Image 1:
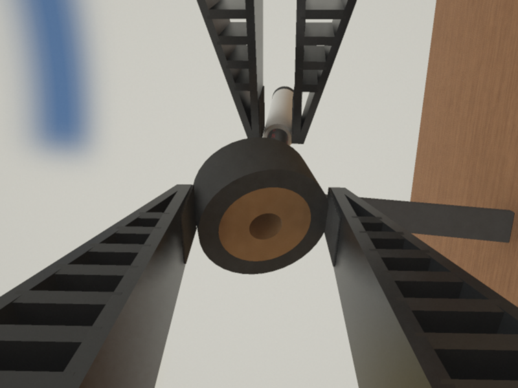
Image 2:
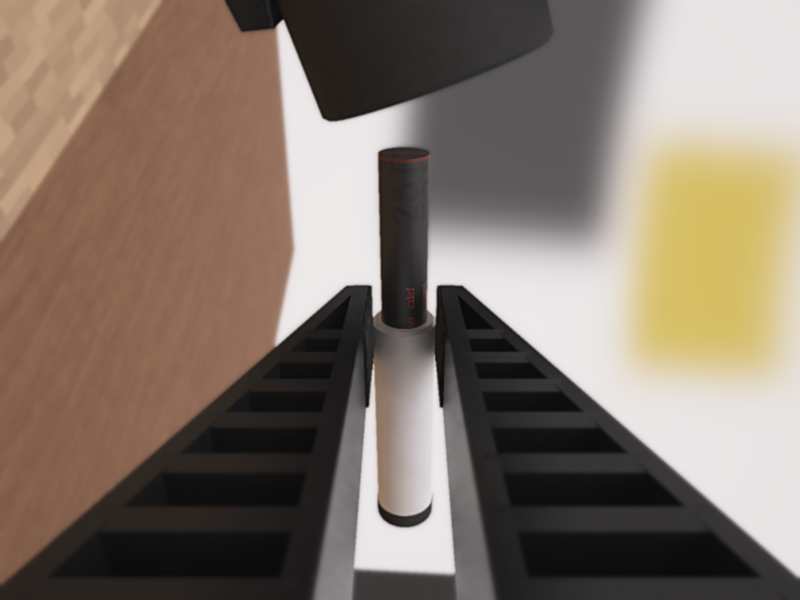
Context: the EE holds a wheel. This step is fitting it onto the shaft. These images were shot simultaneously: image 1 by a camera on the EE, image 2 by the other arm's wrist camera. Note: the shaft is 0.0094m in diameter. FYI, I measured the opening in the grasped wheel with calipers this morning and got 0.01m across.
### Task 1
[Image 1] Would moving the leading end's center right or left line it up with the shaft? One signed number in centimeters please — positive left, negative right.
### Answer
-0.6
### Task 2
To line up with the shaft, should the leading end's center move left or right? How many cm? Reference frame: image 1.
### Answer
0.6 cm right
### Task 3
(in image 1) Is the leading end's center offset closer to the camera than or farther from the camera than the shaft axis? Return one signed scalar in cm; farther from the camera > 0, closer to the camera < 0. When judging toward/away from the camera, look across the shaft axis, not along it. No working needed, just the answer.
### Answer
-0.1
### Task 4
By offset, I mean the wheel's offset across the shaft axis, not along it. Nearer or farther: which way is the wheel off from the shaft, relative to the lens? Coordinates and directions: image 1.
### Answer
Nearer
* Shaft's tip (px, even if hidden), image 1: x=270, y=177
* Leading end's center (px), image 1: x=251, y=189
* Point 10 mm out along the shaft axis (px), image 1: x=268, y=191
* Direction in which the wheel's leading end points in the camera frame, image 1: [-0.23, -0.57, 0.79]
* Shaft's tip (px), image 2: x=403, y=152
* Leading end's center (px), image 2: x=435, y=79
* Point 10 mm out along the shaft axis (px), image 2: x=403, y=94
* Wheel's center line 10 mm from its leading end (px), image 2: x=415, y=16
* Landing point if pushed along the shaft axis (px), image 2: x=434, y=155
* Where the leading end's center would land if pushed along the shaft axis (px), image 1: x=256, y=171
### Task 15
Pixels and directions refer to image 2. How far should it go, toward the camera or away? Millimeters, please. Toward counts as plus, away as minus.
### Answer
-2 mm
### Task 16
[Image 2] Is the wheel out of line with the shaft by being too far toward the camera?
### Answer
Yes
